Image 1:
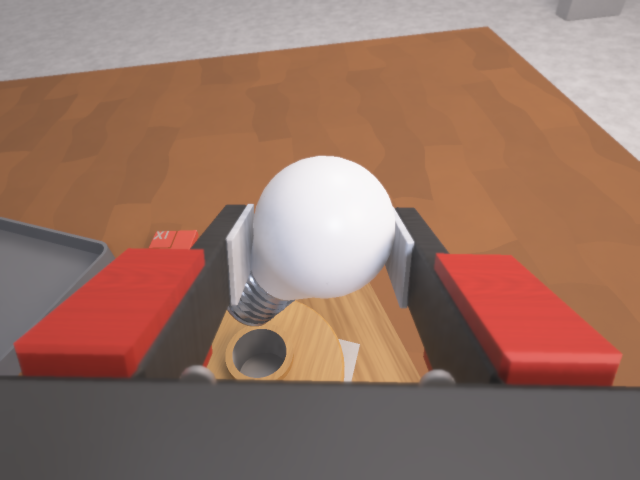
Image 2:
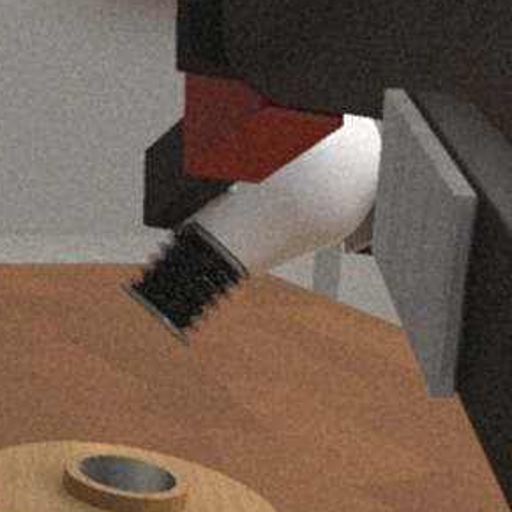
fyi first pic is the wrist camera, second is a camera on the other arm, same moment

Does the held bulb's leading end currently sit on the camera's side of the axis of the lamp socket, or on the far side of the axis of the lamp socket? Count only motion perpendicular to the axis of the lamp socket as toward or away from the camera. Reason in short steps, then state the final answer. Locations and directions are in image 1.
Image 1: leading end at (248, 300), lamp socket at (259, 352)
Image 2: leading end at (152, 316), lamp socket at (127, 473)
Let g be the gap along the axis, d the offset away from image 1's camera, and s the offset to the right in image 1
s ≈ -0.5 mm
In image 1 it looks 22.3 mm out along the axis: 0.49 g + 0.87 d = 22.3
In image 2 it looks 41.8 mm out along the axis: 0.95 g + 0.26 d + 0.19 s = 41.8
Solving: g = 43.8 mm, d = 0.9 mm
Answer: far side

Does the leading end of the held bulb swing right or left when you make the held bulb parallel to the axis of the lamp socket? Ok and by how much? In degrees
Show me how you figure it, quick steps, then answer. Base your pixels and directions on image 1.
Leading end at (248, 300)
50 mm back along its center line: (314, 237)
If it were straight, that would be at (232, 215)
The difference has a component of 76.8 px right
At about 2.85 px/mm, that's 76.8 / 2.85 = 26.9 mm
Its tail end leans asin(26.9 / 50) = 33° that way, so its leading end points left
Answer: right, 33°

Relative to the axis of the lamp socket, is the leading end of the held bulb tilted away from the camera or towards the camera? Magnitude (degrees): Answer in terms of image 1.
away, 12°
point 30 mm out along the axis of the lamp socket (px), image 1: (253, 319)
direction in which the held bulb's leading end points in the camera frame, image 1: [-0.58, 0.54, 0.61]
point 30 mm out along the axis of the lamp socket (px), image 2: (146, 367)
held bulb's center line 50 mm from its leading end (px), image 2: (277, 180)
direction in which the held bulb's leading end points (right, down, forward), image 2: [-0.68, 0.73, -0.08]
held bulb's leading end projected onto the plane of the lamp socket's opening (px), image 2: (124, 472)
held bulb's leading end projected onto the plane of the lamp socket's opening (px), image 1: (258, 350)

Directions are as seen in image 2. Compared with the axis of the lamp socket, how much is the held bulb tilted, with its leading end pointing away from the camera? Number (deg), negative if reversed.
-12

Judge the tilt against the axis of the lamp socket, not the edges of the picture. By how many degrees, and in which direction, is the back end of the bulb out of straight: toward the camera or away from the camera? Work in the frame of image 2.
12°, away from the camera

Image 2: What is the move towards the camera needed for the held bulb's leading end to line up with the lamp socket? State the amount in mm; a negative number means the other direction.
+0.4

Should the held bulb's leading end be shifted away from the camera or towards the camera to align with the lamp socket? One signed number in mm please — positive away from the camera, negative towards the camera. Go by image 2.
-0.4
